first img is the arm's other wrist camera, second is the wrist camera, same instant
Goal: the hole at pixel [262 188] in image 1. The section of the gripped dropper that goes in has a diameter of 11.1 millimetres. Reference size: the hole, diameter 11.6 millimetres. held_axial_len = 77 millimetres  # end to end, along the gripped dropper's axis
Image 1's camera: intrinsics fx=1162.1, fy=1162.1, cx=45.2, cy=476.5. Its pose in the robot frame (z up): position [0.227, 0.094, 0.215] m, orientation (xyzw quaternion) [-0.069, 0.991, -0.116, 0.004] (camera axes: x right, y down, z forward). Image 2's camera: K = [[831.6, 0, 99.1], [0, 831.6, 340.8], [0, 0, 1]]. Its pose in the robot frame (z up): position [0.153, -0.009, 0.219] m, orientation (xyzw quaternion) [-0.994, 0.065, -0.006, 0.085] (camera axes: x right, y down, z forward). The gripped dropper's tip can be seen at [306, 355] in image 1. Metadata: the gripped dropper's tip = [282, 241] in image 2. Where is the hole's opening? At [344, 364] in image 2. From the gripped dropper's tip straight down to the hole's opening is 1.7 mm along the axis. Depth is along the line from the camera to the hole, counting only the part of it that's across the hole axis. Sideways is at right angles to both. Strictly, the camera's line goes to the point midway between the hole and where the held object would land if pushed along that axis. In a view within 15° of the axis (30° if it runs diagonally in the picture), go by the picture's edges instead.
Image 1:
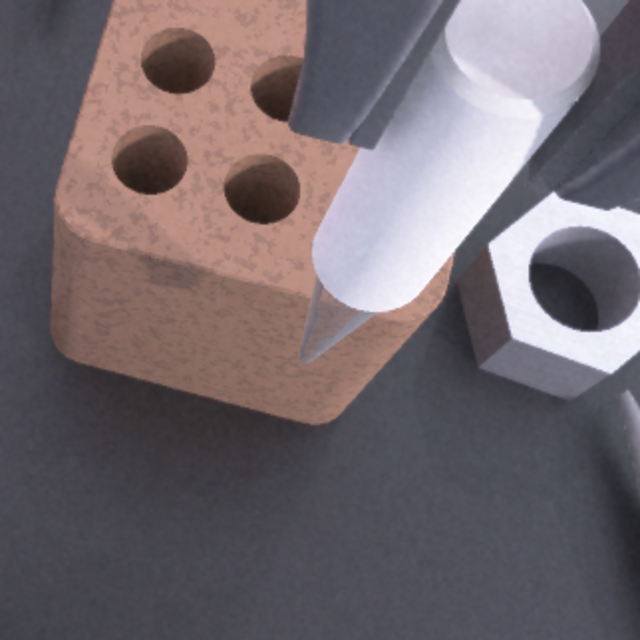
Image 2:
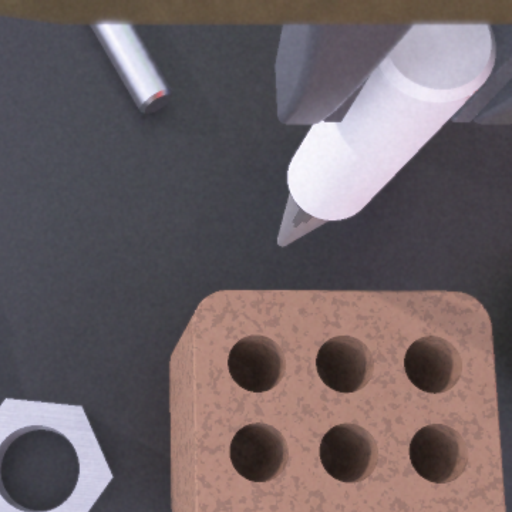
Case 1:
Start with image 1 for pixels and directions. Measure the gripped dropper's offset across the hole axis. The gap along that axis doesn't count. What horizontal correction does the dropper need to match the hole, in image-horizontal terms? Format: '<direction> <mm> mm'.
left 17 mm

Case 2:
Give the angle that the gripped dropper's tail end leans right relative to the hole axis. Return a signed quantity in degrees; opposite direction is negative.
0

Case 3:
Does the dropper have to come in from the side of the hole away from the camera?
No

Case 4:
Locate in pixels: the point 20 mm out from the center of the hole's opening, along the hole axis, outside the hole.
[290, 118]

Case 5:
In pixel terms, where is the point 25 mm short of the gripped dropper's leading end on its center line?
[351, 287]

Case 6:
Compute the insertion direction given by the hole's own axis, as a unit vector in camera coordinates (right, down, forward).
[-0.01, 0.23, 0.97]

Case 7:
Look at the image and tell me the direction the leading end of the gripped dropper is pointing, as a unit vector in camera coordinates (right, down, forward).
[0.00, 0.23, 0.97]

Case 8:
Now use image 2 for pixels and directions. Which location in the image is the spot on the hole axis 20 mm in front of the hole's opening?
[378, 347]

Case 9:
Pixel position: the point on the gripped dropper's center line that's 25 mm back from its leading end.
[315, 199]

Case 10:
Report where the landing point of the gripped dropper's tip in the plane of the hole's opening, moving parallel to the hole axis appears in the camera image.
[280, 243]

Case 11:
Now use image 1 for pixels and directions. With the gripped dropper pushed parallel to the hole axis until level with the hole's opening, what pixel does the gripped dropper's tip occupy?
[303, 359]

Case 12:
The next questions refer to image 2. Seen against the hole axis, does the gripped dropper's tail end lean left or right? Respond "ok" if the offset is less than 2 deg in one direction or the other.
ok
